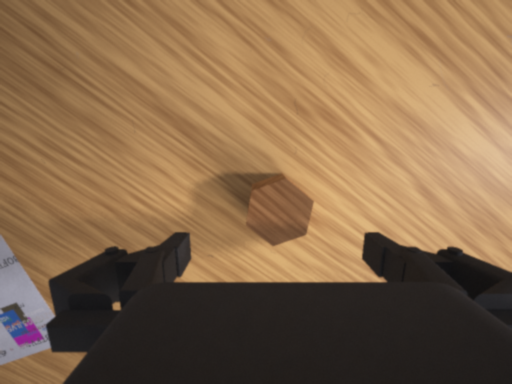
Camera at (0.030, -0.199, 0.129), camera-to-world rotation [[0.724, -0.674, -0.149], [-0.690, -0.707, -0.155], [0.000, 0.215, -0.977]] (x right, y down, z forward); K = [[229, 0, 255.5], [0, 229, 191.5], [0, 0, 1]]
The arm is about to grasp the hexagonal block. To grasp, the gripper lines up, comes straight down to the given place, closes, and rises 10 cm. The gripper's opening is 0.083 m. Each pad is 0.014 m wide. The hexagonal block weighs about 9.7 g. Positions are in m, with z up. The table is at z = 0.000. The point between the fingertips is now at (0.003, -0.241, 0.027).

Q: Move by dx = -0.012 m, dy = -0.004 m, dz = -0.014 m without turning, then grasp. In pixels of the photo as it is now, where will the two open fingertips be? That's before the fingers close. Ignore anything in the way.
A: (189, 252) and (339, 253)

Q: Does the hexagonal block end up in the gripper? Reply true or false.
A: false

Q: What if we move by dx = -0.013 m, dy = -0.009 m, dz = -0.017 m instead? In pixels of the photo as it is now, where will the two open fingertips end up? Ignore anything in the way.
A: (195, 257) and (341, 257)

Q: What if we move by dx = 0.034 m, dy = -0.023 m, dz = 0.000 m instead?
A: (274, 232) and (448, 232)

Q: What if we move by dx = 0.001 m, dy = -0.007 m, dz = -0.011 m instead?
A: (207, 244) and (362, 244)
